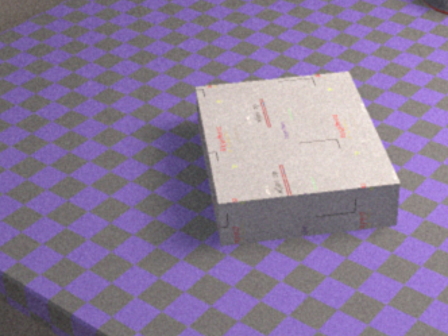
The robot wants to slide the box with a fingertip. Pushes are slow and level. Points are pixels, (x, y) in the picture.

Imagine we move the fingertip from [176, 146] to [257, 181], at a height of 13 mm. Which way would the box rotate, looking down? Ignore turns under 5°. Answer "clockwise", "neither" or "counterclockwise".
counterclockwise
